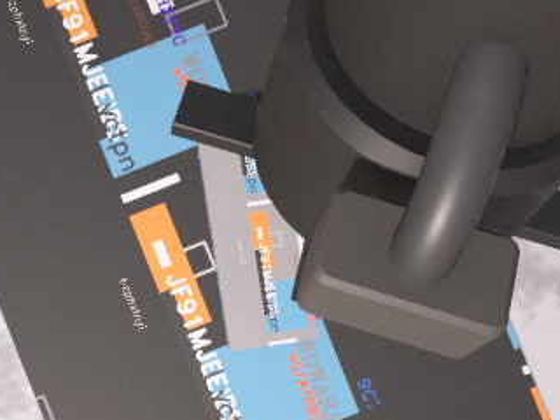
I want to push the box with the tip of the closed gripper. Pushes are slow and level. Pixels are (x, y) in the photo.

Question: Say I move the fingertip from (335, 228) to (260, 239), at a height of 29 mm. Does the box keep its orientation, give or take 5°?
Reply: Yes.
